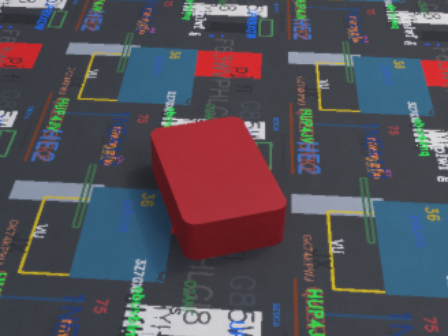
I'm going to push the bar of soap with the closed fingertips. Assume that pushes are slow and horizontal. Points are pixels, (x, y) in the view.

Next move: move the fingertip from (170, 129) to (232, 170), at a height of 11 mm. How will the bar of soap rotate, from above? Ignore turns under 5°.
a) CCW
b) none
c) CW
c
